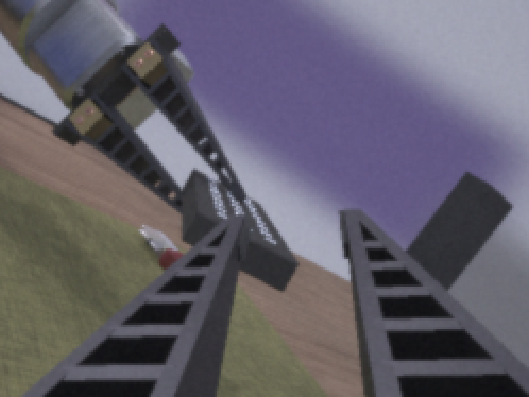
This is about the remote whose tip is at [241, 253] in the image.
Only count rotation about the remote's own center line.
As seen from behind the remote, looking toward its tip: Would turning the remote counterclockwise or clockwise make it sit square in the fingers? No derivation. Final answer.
Counterclockwise
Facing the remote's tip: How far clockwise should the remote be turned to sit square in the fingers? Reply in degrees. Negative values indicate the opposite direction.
+18
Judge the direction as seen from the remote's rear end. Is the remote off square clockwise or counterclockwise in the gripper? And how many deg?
18° clockwise
